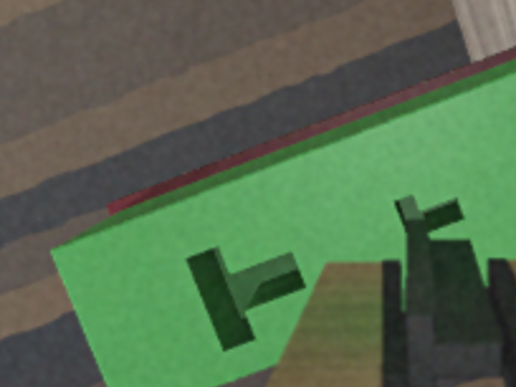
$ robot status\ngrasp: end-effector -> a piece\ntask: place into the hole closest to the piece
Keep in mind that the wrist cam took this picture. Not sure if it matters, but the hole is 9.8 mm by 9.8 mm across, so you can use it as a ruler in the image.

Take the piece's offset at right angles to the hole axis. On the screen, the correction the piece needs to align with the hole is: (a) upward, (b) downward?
(a) upward
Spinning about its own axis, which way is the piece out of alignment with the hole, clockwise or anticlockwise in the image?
It's out clockwise.
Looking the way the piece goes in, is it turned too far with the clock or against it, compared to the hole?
With it
